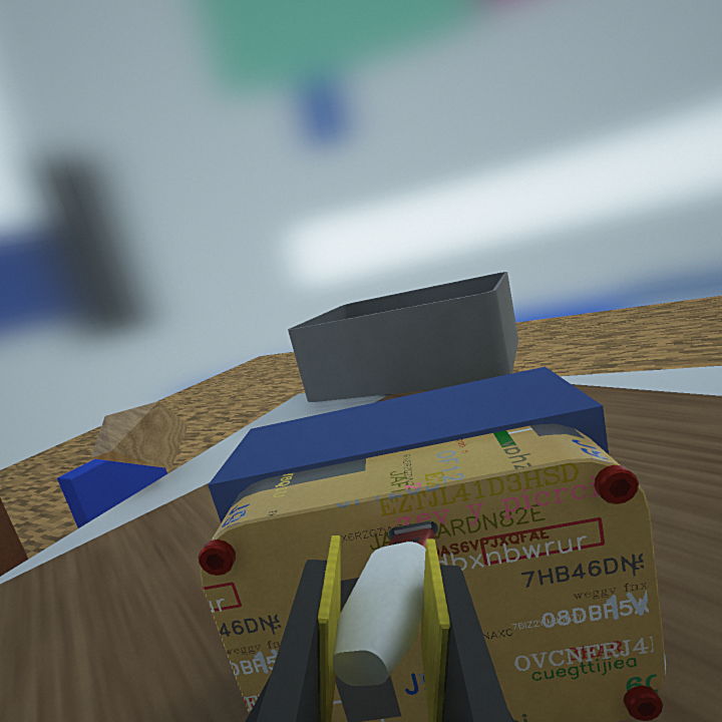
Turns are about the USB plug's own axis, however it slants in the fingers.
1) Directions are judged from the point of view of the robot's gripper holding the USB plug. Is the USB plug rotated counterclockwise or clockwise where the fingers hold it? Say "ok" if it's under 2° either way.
Counterclockwise
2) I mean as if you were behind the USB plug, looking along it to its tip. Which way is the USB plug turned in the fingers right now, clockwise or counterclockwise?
Counterclockwise
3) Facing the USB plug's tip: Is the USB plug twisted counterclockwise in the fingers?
No
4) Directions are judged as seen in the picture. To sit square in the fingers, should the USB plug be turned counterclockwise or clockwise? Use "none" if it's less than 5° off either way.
Clockwise
